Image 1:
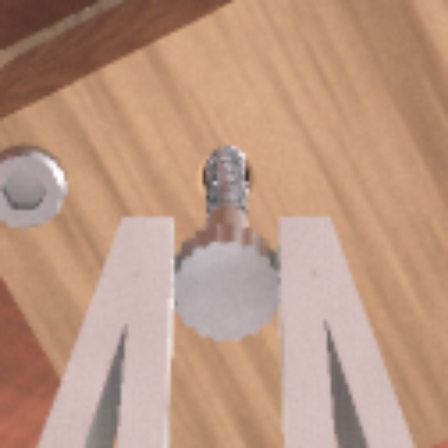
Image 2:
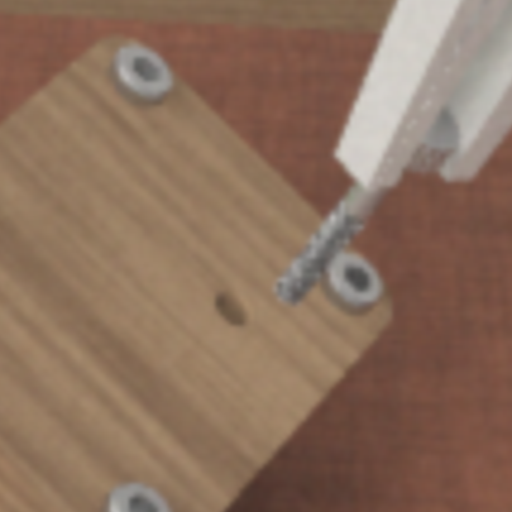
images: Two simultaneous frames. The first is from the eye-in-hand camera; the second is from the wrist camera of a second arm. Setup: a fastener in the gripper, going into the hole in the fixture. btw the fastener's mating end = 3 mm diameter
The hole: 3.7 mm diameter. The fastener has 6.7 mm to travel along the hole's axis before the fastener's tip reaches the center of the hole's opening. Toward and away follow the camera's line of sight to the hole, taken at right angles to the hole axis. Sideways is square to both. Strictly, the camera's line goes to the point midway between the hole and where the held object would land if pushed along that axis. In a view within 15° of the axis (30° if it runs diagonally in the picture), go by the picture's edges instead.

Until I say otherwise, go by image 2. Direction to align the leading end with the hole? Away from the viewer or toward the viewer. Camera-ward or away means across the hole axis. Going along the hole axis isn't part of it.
away
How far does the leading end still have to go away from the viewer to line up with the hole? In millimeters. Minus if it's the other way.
1
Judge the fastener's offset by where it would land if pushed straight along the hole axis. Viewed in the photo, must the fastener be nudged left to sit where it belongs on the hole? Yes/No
Yes
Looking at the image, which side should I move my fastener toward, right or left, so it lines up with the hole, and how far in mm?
Left, 3 mm
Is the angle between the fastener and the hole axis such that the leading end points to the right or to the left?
right
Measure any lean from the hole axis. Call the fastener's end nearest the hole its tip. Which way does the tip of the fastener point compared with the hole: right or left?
Right
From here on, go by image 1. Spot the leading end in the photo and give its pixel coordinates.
[226, 163]
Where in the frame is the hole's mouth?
[225, 178]
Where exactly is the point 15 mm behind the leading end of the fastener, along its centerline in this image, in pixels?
[226, 243]
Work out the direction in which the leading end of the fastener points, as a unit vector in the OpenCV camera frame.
[0.00, -0.39, 0.92]
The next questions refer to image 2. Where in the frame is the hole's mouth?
[234, 308]
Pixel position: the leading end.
[287, 294]
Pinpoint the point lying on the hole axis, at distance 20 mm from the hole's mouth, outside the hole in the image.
[357, 179]
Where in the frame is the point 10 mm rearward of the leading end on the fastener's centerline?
[346, 221]
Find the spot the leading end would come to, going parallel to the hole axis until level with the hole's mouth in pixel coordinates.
[247, 334]
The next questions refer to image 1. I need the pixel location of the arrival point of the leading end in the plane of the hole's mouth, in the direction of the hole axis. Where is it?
[225, 140]
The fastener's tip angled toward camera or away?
toward
